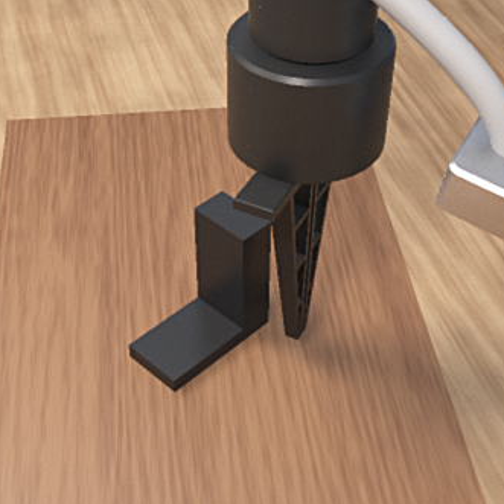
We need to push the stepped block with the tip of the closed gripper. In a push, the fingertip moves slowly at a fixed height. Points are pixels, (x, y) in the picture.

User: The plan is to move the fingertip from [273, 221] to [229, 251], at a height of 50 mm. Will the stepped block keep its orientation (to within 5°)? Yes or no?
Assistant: Yes
